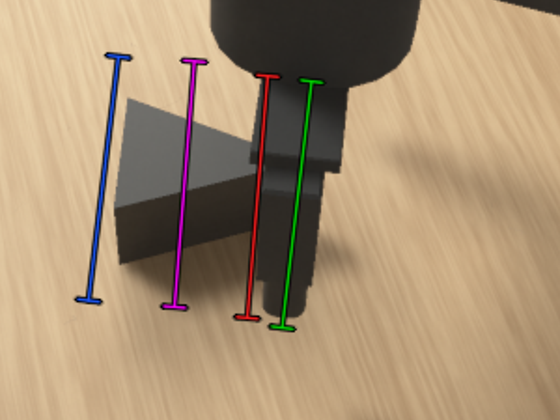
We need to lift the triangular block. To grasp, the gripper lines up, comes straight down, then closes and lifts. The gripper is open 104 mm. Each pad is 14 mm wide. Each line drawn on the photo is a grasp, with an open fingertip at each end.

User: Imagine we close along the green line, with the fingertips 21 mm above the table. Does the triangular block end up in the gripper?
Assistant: Yes.
